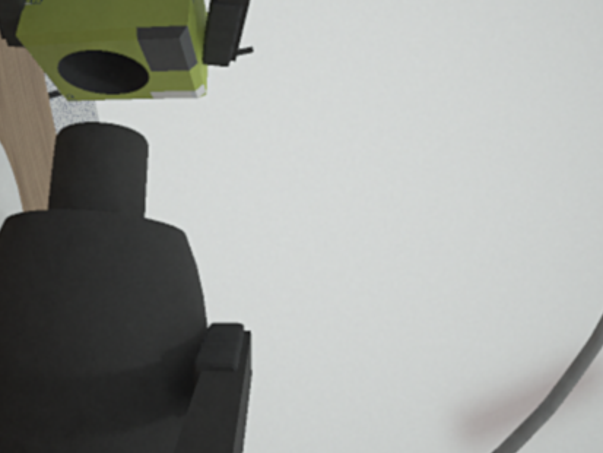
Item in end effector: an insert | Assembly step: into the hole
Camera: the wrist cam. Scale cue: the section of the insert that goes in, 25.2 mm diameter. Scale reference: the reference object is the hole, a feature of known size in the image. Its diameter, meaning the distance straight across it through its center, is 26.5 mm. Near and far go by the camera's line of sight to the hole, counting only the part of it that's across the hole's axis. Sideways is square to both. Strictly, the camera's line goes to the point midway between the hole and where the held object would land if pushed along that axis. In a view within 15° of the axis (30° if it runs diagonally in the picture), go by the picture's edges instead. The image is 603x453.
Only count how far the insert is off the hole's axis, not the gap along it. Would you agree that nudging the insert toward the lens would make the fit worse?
Yes
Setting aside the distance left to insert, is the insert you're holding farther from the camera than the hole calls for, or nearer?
Nearer
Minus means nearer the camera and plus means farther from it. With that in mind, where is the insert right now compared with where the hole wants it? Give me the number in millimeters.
-1.8 mm
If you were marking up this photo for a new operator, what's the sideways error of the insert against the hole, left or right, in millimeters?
Right, 2.3 mm
